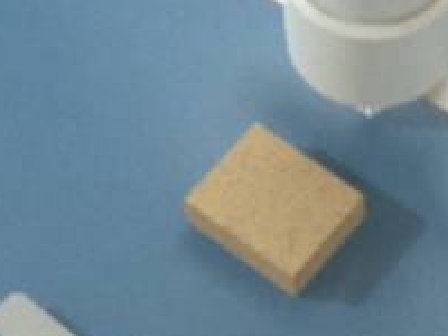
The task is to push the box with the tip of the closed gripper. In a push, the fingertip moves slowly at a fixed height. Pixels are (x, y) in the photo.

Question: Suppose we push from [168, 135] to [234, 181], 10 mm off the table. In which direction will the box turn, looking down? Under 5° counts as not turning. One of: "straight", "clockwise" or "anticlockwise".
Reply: straight
